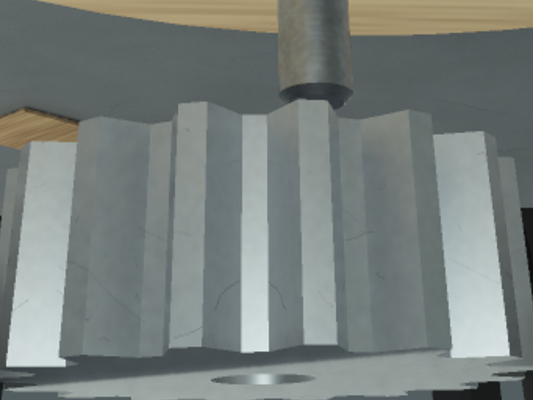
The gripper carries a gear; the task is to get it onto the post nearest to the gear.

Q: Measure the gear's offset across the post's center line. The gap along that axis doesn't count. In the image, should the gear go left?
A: No
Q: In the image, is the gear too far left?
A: Yes
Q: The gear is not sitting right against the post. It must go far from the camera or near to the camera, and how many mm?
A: Far from the camera, by 3 mm.
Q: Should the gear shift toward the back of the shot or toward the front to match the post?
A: Toward the back
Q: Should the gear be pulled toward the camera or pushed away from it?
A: pushed
